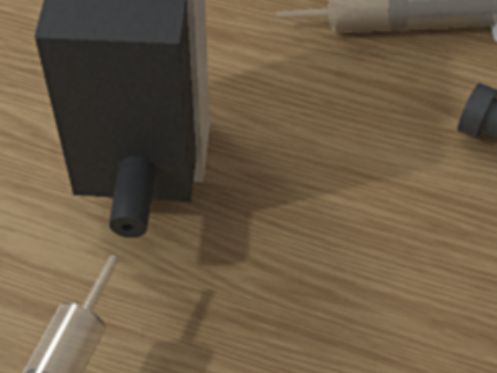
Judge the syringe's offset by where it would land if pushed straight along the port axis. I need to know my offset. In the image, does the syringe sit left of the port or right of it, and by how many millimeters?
Left of it, 2.8 mm
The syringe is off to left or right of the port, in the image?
Left
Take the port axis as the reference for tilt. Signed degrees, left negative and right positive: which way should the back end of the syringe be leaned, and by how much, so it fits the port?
+16°
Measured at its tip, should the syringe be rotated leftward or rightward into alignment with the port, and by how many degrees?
Leftward, 16°
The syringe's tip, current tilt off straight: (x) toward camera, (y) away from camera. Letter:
x
